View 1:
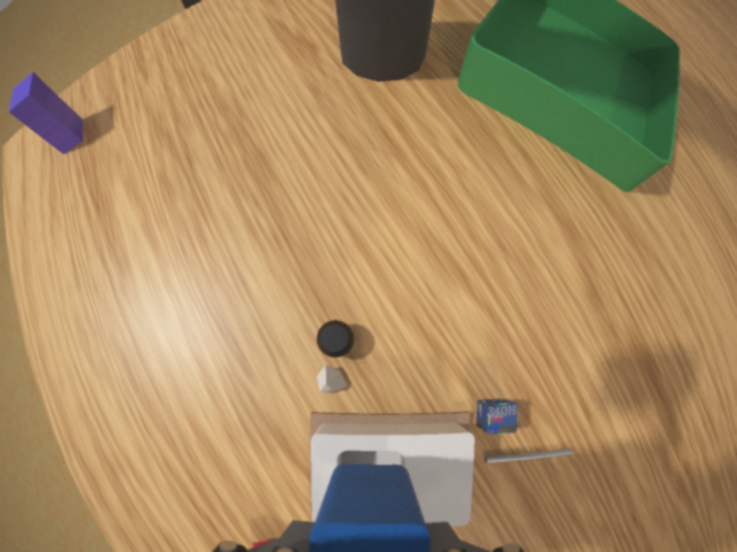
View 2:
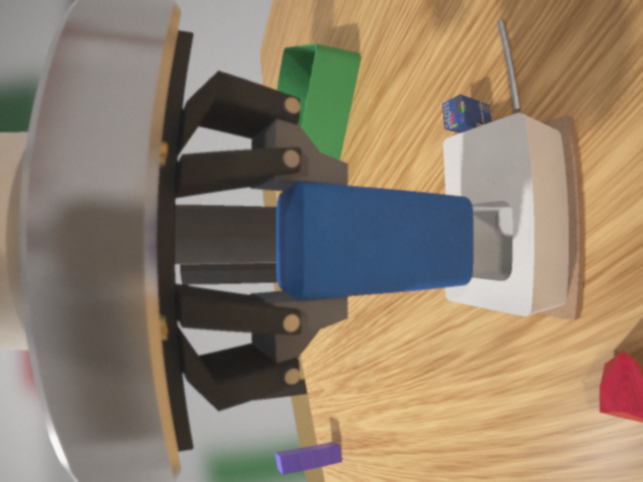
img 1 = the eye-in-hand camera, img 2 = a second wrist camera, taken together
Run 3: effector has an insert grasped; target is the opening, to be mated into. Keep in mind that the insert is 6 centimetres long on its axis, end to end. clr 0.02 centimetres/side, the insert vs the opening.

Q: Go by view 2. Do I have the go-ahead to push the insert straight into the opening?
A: Yes. It's lined up and straight, so push it straight in.
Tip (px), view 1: [370, 499]
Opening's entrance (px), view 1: [370, 481]
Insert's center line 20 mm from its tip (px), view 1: [370, 517]
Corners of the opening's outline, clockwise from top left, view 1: [336, 449], [405, 450], [403, 511], [336, 510]
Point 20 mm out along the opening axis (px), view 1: [370, 496]
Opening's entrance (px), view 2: [483, 241]
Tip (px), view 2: [443, 240]
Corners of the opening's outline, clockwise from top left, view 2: [456, 205], [511, 199], [511, 282], [456, 276]
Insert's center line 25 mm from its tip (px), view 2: [389, 240]
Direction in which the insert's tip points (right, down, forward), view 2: [0.94, 0.00, 0.35]
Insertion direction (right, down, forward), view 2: [0.94, 0.00, 0.35]
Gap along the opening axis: 23 mm
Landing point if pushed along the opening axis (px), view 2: [483, 240]
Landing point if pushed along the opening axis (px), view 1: [370, 481]
